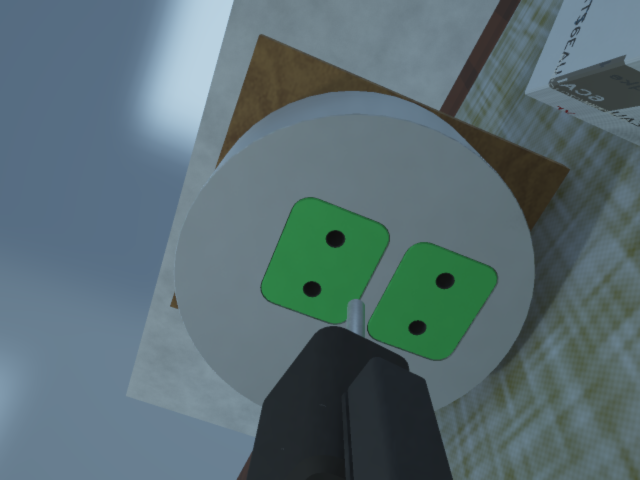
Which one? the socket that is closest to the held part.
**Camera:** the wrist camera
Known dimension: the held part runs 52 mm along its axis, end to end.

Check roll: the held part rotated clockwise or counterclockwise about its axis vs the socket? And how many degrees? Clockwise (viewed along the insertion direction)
clockwise, 8 degrees
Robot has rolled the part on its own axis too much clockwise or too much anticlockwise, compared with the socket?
clockwise
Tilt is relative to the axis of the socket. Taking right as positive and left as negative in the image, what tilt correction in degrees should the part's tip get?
-2°
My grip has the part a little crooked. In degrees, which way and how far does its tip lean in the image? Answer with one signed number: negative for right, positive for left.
-2°
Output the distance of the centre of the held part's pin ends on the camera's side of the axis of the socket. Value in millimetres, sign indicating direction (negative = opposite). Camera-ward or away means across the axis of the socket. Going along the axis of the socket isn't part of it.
-3.1
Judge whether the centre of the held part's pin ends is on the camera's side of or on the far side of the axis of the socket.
far side
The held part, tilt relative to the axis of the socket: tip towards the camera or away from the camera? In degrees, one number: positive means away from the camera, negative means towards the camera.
-6
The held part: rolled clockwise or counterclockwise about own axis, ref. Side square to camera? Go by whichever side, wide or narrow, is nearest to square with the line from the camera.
clockwise
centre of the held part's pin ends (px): x=336, y=329
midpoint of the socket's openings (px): x=323, y=264
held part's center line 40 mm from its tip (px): x=327, y=469
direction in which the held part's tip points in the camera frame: [0.07, -0.51, 0.86]
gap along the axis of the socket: 29.9 mm
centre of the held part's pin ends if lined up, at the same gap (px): x=320, y=319
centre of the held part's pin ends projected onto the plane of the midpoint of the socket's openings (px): x=336, y=273
